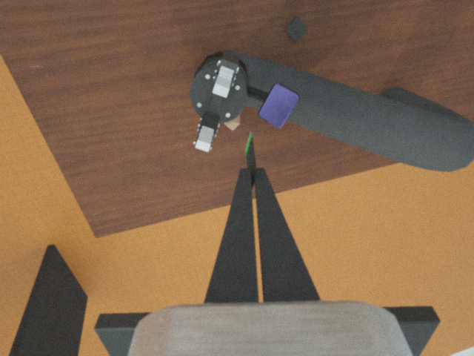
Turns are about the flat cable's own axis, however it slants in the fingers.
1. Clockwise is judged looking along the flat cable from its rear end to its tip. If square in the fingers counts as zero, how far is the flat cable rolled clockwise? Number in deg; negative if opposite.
17
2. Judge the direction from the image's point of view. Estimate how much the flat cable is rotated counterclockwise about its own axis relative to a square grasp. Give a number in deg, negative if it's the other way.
-17
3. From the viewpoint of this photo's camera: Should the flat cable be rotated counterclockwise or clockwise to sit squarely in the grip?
Counterclockwise
